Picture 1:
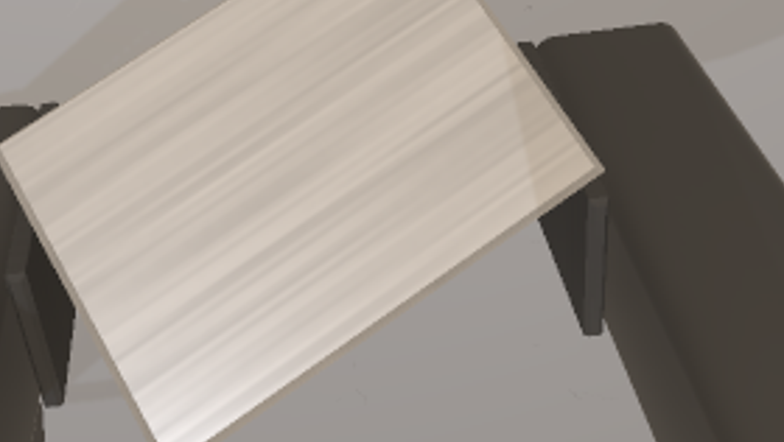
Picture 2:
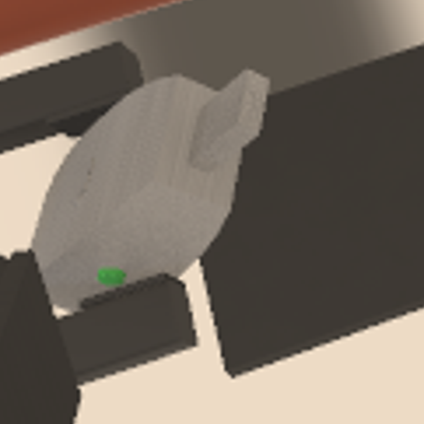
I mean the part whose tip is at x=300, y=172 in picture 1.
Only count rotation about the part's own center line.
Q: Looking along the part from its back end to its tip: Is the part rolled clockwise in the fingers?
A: no
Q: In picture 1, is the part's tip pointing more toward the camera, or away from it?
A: away
